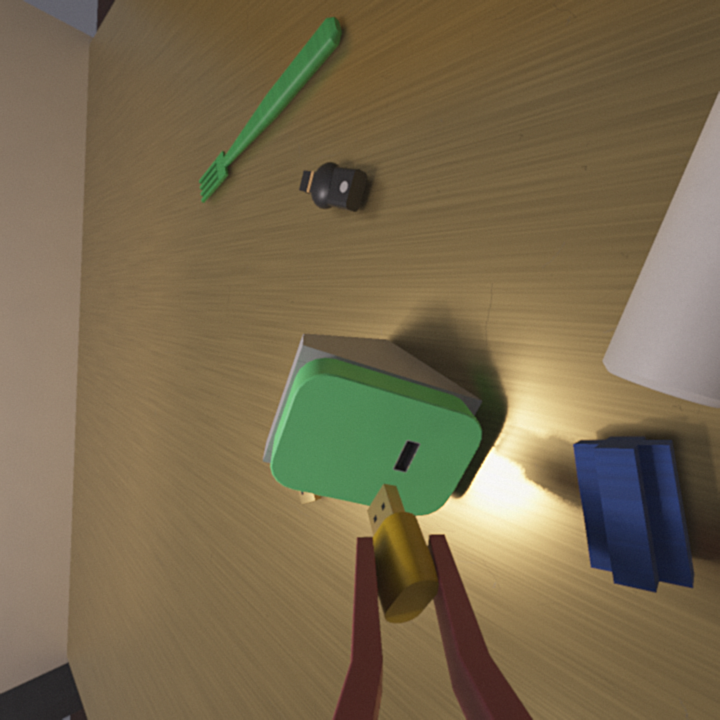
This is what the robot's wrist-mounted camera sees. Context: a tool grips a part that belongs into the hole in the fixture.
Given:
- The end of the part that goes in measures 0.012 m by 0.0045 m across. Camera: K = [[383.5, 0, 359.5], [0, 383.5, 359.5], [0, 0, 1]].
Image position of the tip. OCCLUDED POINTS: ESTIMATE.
[381, 497]
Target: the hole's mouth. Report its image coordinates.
[406, 456]
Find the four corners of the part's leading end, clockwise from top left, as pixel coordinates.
[383, 482], [396, 485], [379, 512], [366, 510]
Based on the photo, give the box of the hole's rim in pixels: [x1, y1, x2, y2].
[393, 440, 419, 472]
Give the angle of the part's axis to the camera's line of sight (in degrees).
51.7°
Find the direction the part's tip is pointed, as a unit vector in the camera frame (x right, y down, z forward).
[-0.19, -0.50, 0.85]
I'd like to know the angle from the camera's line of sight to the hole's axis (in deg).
38.7°
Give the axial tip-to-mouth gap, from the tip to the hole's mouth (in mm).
16.8 mm
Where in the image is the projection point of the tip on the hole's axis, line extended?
[418, 490]
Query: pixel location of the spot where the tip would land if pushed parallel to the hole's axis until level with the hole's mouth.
[373, 463]
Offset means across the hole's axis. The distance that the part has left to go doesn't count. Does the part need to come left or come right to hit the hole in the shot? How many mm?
Right, 11.5 mm
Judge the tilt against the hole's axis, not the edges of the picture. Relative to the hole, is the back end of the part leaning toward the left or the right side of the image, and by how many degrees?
Toward the right side, 2.3 degrees
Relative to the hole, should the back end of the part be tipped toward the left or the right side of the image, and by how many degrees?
Toward the left side, 2.3 degrees
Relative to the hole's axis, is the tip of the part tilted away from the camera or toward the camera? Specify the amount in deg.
Toward, 8.8°
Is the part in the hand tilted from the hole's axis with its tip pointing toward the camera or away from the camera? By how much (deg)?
Toward, 8.8°
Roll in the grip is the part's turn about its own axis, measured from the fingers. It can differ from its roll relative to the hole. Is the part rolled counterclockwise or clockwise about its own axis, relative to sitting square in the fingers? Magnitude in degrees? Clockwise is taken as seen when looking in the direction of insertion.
Clockwise, 24.9°
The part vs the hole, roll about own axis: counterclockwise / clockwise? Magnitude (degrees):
Clockwise, 2.6°
